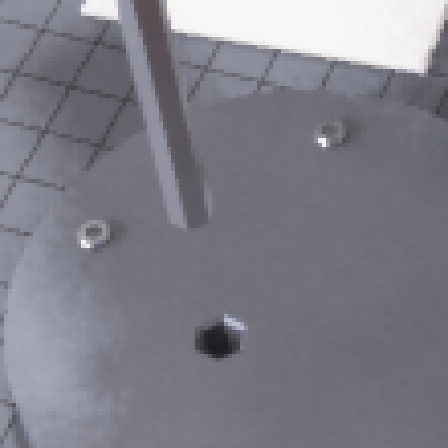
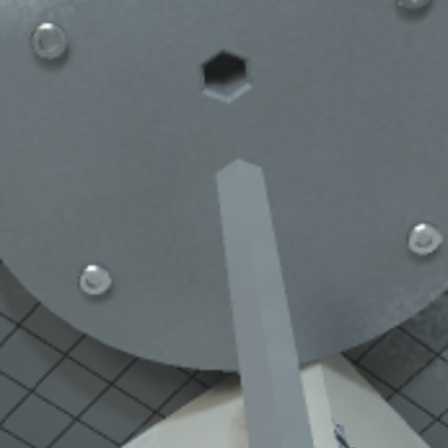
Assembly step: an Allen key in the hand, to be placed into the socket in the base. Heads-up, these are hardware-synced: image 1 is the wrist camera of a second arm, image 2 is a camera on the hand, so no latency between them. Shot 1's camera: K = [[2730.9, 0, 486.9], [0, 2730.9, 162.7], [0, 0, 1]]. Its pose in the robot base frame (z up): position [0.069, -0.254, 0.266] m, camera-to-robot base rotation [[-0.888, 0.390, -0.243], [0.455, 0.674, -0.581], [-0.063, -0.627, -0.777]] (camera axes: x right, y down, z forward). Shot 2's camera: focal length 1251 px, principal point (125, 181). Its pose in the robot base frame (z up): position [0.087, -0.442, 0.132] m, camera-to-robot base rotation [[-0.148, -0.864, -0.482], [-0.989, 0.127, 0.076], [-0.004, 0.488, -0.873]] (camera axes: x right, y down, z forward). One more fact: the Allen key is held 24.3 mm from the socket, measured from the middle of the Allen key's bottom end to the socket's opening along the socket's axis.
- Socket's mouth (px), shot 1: (220, 337)
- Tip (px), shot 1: (191, 214)
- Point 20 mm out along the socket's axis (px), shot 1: (196, 236)
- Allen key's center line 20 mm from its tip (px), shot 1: (164, 100)
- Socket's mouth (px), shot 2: (225, 76)
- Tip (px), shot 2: (239, 180)
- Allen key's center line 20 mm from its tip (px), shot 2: (257, 297)
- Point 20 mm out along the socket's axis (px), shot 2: (238, 159)
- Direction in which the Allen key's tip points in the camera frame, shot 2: [0.00, -0.49, 0.87]
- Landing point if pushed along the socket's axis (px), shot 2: (223, 76)
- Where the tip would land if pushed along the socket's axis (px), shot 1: (221, 339)
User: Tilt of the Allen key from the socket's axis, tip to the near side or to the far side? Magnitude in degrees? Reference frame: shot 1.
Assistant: 0 degrees
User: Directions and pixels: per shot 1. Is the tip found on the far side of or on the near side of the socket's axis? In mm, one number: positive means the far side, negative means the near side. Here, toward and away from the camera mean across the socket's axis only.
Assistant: -0.2
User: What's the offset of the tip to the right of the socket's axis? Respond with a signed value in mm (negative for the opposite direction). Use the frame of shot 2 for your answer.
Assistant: -0.2
